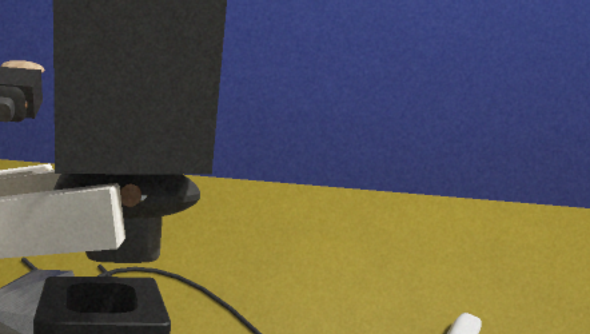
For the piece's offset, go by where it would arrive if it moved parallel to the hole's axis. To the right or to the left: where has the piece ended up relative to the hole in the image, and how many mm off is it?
To the right, 4.6 mm
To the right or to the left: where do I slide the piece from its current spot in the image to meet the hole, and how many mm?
To the left, 4.6 mm
